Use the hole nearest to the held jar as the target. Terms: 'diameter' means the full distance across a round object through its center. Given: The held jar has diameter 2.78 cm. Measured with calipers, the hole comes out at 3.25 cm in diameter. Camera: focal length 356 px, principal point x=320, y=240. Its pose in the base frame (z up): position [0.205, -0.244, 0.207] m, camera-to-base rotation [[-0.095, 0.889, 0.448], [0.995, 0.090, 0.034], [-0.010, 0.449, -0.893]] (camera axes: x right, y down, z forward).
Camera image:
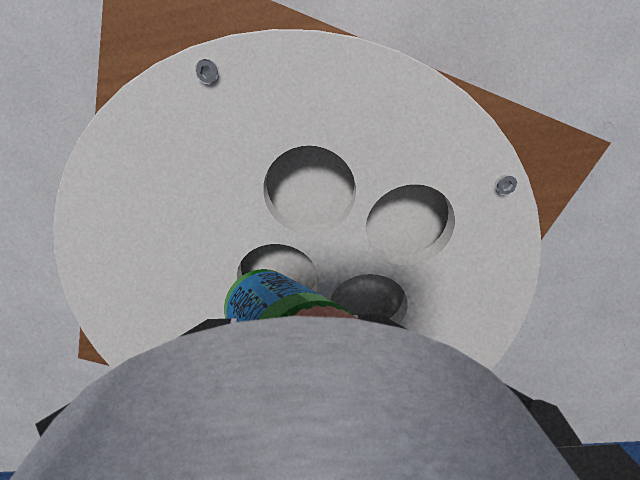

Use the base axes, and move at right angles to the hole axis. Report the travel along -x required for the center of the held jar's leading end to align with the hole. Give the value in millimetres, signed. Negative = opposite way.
4.8
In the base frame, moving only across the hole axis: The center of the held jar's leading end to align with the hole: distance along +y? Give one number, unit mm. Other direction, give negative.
4.8
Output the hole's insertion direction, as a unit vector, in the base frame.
[0.00, 0.00, -1.00]
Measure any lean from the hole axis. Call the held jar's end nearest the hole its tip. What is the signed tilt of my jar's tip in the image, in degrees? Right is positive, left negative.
-16.4°
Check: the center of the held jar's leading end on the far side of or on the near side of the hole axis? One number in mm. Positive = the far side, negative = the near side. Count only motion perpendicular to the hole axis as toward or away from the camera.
5.5
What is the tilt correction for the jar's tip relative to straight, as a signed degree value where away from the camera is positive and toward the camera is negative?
-27.7°
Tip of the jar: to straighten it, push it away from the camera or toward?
Toward
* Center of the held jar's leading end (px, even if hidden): x=261, y=304
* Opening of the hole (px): x=277, y=280
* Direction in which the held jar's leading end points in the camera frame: [-0.38, -0.06, 0.92]
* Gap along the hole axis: 10.3 mm
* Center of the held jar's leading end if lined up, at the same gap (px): x=274, y=295
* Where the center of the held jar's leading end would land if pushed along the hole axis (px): x=265, y=289
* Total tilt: 31.9 degrees
